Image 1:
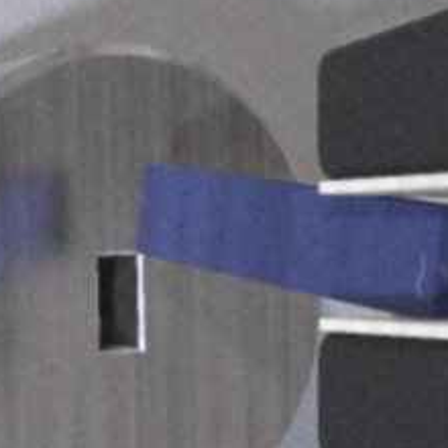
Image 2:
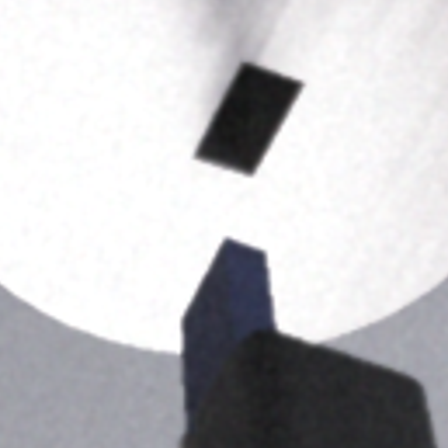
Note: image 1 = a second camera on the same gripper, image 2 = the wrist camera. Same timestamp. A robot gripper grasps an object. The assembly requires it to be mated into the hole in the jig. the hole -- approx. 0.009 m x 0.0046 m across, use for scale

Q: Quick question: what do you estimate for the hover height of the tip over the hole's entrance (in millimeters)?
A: 9
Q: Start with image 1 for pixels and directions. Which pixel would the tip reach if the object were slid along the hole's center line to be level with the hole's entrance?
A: (104,211)
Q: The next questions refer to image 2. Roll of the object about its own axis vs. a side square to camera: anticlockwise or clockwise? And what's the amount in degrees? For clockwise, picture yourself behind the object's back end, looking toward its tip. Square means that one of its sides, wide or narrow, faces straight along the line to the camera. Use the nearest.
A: 29° clockwise
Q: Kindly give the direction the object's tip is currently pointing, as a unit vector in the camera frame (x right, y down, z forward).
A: [-0.03, -0.48, 0.88]
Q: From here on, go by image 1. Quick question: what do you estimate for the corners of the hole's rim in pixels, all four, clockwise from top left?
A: (98,255), (139,254), (141,348), (100,351)
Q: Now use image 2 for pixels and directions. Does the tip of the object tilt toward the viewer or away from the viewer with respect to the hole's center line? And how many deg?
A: 8° away
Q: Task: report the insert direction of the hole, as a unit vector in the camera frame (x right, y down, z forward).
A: [0.00, -0.59, 0.81]
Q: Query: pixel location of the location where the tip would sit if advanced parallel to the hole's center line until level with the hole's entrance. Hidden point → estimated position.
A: (220,212)
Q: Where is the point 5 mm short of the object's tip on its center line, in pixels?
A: (226,322)
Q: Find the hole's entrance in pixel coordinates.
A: (248,120)
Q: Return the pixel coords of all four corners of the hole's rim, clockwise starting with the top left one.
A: (244,64), (301,84), (251,175), (195,156)
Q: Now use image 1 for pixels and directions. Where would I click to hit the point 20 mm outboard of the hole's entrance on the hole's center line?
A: (249,309)
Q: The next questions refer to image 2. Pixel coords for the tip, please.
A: (222,284)
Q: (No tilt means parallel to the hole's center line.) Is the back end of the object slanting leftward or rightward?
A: It slants rightward.
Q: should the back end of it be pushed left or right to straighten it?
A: left
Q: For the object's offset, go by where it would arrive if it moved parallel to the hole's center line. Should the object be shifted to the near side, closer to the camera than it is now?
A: Yes
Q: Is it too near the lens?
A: No
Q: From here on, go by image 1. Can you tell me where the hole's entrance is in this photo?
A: (120,302)
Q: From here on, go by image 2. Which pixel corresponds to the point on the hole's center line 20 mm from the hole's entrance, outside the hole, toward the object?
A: (255,296)
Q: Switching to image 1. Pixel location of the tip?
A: (154,208)
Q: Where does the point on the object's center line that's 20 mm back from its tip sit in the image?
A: (302,236)
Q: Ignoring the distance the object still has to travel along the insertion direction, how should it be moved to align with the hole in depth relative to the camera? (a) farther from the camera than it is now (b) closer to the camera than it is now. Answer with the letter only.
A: a
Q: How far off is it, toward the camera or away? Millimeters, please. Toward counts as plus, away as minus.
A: +2 mm
